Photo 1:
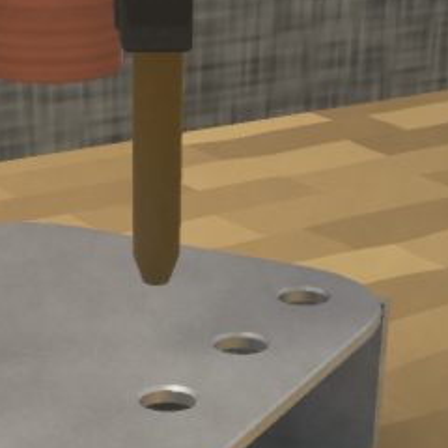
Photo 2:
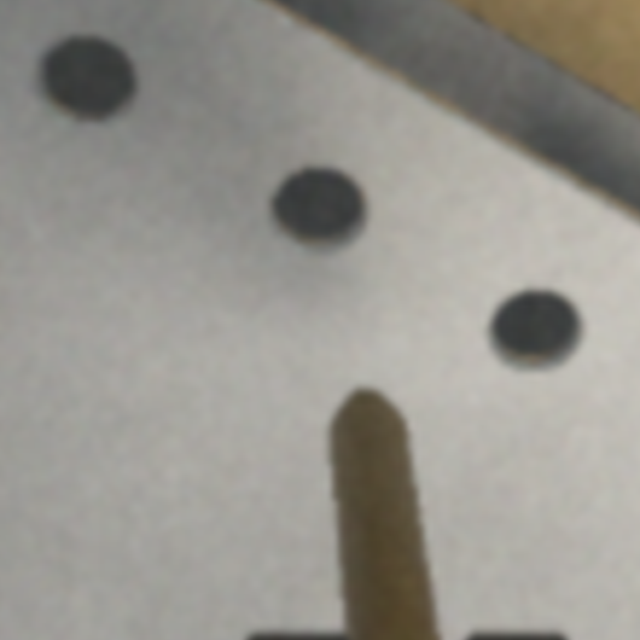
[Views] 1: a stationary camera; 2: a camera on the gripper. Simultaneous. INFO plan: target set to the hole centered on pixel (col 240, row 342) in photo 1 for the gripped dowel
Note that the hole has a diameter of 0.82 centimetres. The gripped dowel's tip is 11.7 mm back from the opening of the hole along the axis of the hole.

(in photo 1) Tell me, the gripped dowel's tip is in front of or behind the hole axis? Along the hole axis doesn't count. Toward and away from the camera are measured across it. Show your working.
Photo 1: leading end at [155, 280], hole at [240, 342]
Photo 2: leading end at [364, 405], hole at [318, 211]
Let g be the gap along the axis, d the offset away from photo 1's camera, and s the offset to the right in photo 1
s ≈ -13.0 mm
In photo 1 it looks 8.8 mm out along the axis: 0.93 g + 0.37 d + 0.01 s = 8.8
In photo 2 it looks 4.3 mm across the axis (right is positive): -1.0 d + 0.08 s = 4.3
Solving: g = 11.7 mm, d = -5.3 mm
So: in front
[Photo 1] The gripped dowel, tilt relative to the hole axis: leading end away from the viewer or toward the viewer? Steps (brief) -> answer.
Leading end at [155, 280]
30 mm back along its center line: [158, 73]
If it were straight, that would be at [156, 70]
The difference has a component of 2.4 px toward the viewer
At about 1.63 px/mm, that's 2.4 / 1.63 = 1.5 mm
Its back end leans asin(1.5 / 30) = 3° that way, so its leading end points away from the viewer
So: away
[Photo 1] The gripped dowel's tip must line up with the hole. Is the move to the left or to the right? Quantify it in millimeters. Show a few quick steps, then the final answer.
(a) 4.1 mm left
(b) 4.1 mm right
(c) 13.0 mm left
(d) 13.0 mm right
Leading end at [155, 280], hole at [240, 342]
Gap along the axis ≈ 11.7 mm
Pushed straight in, it lands at [155, 354]
Its miss has a component of 85.0 px to the left
Scale that way ≈ 6.54 px/mm
Offset = 85.0 / 6.54 = 13.0 mm
So: d
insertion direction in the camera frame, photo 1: [-0.01, 0.86, 0.51]
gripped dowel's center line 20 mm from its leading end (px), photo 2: [381, 541]
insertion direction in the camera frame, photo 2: [-0.04, -0.40, 0.92]
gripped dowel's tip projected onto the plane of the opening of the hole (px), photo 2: [362, 338]
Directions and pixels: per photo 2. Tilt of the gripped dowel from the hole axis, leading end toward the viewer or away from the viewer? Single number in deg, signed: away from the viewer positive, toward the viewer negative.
0
